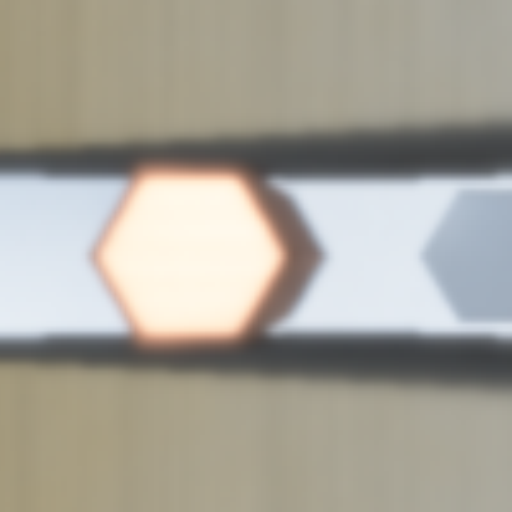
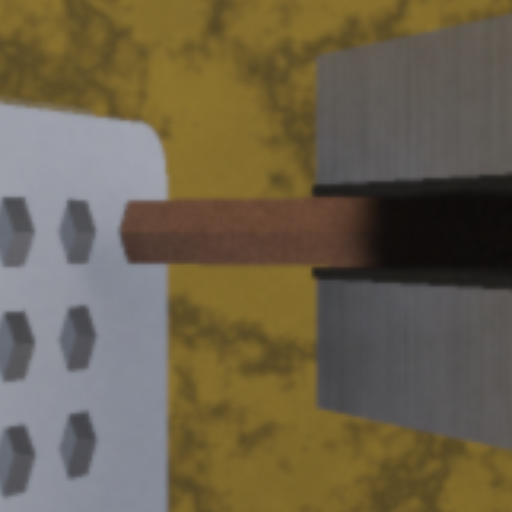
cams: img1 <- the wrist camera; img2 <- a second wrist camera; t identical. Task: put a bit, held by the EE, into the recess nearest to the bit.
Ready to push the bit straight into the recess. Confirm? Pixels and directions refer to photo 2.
Yes. It's lined up and straight, so guide it straight in.
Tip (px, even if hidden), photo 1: (249, 256)
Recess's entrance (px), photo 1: (254, 256)
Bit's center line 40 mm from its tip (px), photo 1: (197, 256)
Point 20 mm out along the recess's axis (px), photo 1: (234, 257)
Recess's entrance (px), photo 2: (77, 231)
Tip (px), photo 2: (133, 231)
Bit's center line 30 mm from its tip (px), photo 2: (449, 231)
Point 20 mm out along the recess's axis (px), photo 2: (271, 231)
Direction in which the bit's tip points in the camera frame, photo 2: [-0.87, 0.00, 0.49]
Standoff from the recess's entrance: 6 mm
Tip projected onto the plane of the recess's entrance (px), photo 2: (77, 232)
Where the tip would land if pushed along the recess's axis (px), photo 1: (254, 255)
